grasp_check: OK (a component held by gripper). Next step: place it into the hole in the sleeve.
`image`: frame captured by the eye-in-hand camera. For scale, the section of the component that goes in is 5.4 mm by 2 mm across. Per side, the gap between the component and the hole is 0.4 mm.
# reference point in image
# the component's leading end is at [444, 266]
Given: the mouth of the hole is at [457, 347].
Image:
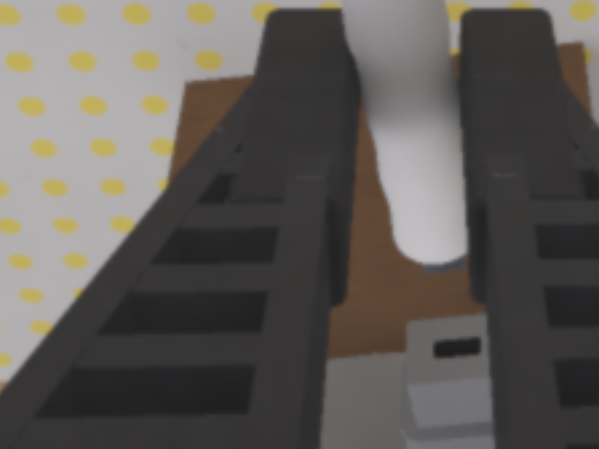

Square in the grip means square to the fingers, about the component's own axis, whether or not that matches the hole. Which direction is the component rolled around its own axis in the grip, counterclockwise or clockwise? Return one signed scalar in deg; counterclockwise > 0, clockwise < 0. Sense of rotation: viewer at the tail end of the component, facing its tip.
3.4

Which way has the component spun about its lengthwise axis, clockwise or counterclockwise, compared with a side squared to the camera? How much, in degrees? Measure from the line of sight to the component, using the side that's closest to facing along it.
Clockwise, 5.1 degrees

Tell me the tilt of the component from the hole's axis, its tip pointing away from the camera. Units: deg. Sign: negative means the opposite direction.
6.0

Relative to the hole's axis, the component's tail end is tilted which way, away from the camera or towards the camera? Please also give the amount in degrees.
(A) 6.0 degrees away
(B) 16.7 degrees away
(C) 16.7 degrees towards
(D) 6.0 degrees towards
D

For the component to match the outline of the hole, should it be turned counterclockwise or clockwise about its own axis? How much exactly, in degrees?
Clockwise, 3.0 degrees

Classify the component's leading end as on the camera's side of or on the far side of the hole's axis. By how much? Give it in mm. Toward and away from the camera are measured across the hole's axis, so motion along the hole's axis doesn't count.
Far side, 4.9 mm

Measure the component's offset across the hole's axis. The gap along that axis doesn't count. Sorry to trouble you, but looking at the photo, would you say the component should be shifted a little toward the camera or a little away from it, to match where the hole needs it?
toward
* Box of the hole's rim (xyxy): [433, 336, 482, 359]
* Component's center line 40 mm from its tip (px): [402, 52]
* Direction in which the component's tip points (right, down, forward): [0.07, 0.66, 0.75]
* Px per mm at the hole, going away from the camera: 6.6
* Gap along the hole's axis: 10.2 mm
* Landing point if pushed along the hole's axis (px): [454, 315]
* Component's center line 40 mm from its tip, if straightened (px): [395, 24]
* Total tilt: 6.0 degrees
